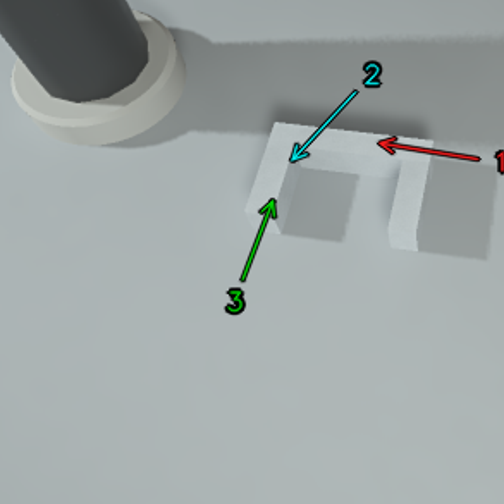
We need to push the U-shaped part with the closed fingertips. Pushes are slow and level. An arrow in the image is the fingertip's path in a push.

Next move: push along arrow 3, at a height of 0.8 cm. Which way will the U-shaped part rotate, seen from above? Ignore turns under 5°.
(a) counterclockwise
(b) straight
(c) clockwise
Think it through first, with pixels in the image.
The push goes from (242, 279) to (272, 201).
In the image, it goes mostly up.
The center of mass is at (347, 174).
The push's line passes left of the center of mass.
Pushing up, left of the center of mass, turns it clockwise.
Answer: c
